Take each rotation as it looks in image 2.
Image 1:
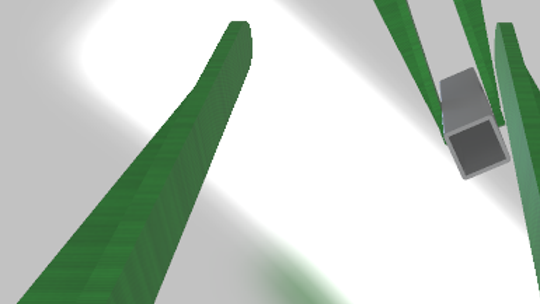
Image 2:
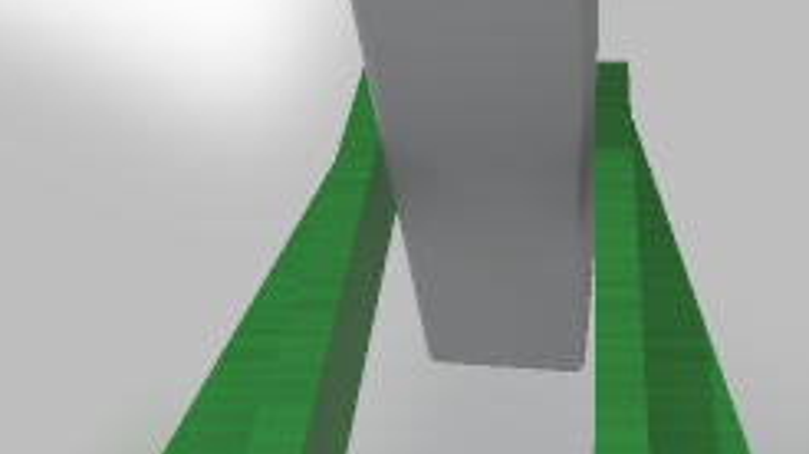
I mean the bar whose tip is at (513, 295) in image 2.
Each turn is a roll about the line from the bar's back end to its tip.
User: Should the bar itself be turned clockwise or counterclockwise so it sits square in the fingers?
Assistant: counterclockwise
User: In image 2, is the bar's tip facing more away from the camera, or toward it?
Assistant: away
